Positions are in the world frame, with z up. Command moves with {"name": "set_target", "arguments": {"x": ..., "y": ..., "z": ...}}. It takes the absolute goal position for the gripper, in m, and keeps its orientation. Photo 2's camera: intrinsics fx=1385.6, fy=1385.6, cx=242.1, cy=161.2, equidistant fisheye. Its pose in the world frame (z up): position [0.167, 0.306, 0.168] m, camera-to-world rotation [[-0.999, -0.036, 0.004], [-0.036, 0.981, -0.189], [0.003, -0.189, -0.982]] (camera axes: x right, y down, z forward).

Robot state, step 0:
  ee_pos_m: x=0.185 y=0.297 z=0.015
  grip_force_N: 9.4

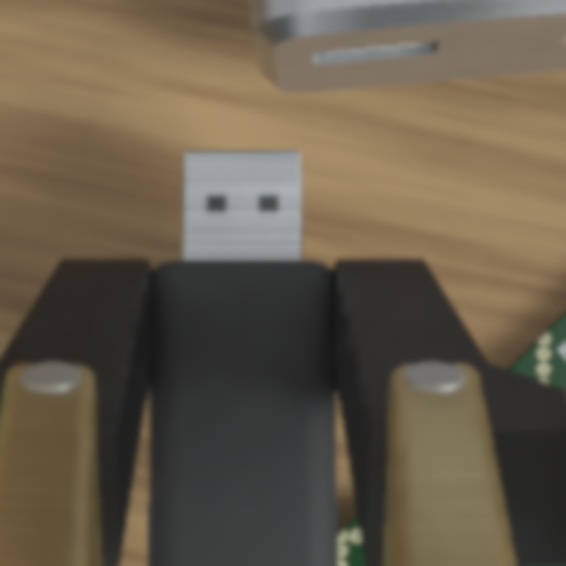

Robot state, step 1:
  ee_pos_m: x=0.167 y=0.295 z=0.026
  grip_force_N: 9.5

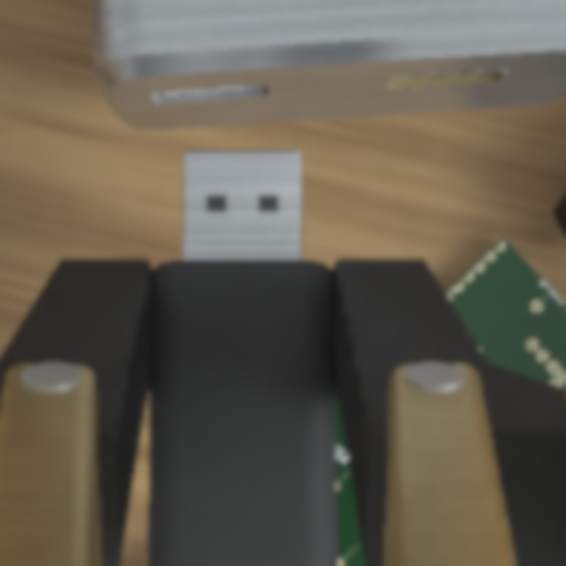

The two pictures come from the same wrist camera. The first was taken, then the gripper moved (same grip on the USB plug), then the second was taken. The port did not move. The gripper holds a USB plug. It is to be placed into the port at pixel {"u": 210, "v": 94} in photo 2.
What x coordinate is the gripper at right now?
0.167

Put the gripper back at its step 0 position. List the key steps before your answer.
Now at x=0.167 y=0.295 z=0.026
Move by x=0.018 y=0.002 z=-0.011
x: 0.167 + 0.018 = 0.185
y: 0.295 + 0.002 = 0.297
z: 0.026 - 0.011 = 0.015
Final answer: {"name": "set_target", "arguments": {"x": 0.185, "y": 0.297, "z": 0.015}}
